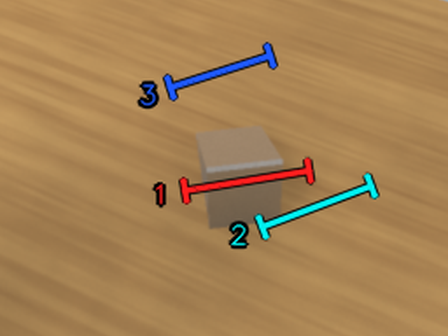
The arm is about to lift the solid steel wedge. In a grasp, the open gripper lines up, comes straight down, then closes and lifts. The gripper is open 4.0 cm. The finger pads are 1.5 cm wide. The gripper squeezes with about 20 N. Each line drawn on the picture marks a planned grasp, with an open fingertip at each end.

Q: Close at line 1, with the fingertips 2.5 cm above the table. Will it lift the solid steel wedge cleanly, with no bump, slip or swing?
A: Yes.
